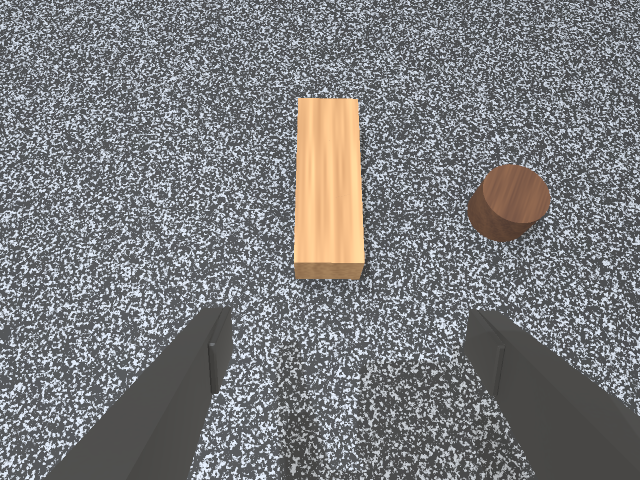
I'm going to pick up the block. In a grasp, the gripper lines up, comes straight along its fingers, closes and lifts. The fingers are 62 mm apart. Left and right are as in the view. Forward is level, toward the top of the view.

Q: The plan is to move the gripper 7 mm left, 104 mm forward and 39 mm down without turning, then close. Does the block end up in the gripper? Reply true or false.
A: false

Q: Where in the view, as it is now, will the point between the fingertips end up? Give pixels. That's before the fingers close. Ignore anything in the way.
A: (319, 110)

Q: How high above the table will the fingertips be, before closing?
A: 28 mm
